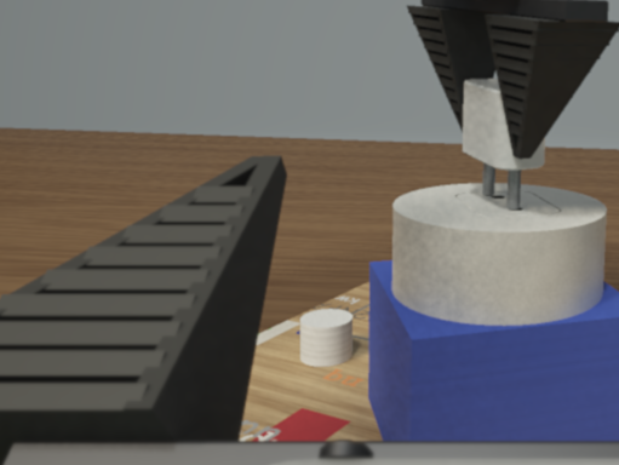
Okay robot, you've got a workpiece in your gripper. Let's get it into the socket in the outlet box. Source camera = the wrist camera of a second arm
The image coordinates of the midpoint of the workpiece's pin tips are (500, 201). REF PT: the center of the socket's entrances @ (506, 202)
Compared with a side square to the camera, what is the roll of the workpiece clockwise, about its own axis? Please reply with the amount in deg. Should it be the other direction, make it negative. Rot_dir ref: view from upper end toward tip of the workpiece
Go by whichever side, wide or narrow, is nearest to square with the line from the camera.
-27

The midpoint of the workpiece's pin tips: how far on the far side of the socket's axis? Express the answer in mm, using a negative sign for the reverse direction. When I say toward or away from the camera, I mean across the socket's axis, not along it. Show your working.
Tip at (500, 201), socket at (506, 202)
Gap along the axis ≈ 0.7 mm
Pushed straight in, it lands at (500, 203)
Its miss has a component of 0.9 px closer to the camera
Scale that way ≈ 0.65 px/mm
Offset = 0.9 / 0.65 = 1.4 mm
So: -1.4

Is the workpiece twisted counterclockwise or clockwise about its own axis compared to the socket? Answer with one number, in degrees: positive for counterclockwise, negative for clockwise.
8

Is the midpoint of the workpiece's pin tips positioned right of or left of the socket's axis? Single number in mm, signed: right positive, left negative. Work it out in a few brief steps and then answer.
Tip at (500, 201), socket at (506, 202)
Gap along the axis ≈ 0.7 mm
Pushed straight in, it lands at (500, 203)
Its miss has a component of 6.1 px left
Scale that way ≈ 2.9 px/mm
Offset = 6.1 / 2.9 = 2.1 mm
So: -2.1

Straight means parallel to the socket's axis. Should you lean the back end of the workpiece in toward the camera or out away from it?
away

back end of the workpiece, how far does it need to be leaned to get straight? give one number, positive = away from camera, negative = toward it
+3°

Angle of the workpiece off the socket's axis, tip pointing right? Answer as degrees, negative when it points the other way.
0

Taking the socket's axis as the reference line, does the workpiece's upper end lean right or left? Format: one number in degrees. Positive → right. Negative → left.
0
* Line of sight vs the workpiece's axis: 74 degrees
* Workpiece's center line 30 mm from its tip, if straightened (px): (502, 115)
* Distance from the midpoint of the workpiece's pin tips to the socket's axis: 2.5 mm
